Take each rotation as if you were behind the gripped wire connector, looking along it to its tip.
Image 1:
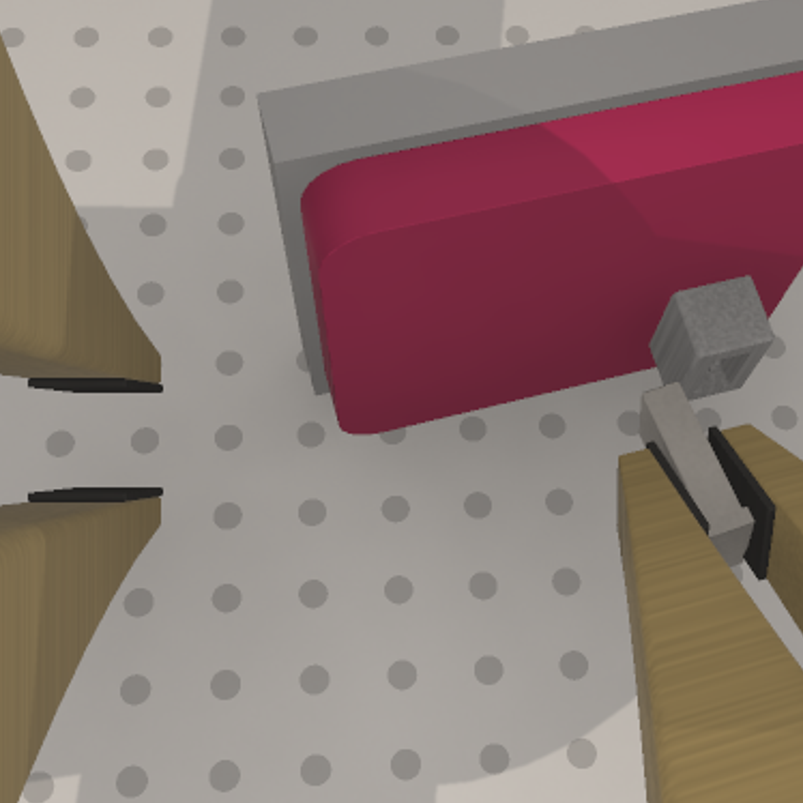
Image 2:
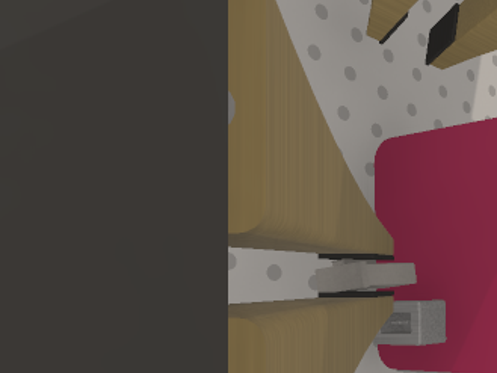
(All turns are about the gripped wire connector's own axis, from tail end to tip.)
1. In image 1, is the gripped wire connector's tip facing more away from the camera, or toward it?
Away
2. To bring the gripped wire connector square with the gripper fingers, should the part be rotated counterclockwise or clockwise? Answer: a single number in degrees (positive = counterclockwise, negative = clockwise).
-8
